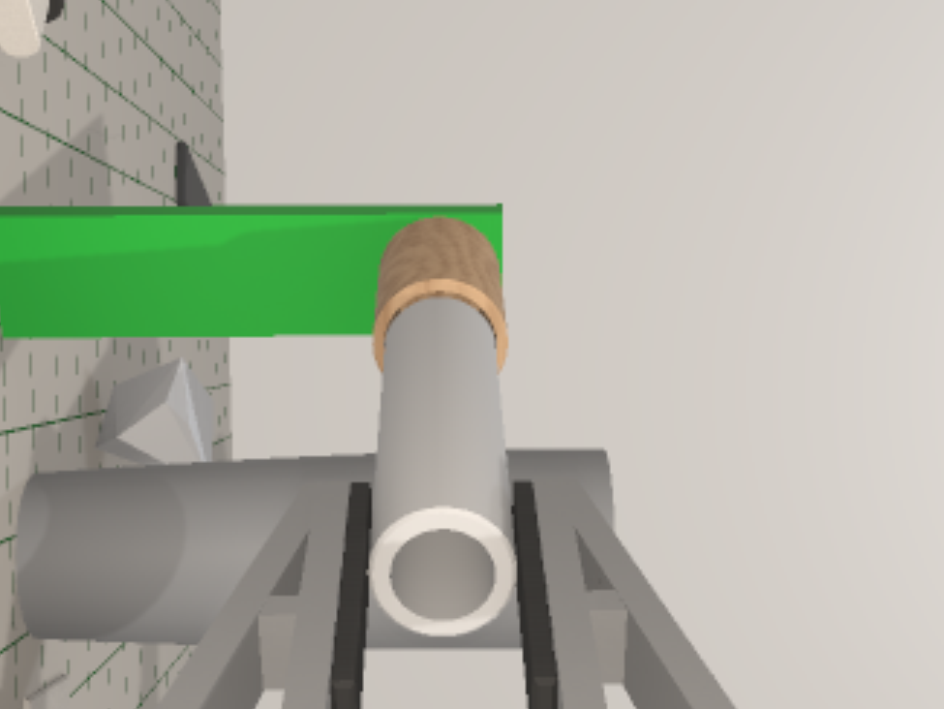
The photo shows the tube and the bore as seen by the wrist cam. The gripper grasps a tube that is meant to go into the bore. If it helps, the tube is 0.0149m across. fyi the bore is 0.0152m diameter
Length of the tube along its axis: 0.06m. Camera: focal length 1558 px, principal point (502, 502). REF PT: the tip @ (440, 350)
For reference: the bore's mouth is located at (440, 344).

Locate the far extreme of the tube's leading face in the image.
(440, 401)
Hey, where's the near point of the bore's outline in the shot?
(439, 291)
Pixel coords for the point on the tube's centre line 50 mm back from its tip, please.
(442, 528)
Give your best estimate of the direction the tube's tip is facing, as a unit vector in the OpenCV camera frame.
[-0.04, -0.46, 0.89]
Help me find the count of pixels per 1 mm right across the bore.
7.4
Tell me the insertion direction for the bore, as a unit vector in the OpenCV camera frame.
[-0.04, -0.46, 0.89]
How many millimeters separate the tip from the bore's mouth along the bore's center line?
2.1 mm
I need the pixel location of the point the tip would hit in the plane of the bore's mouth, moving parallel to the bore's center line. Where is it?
(440, 344)
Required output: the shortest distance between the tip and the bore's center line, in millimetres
0.1 mm
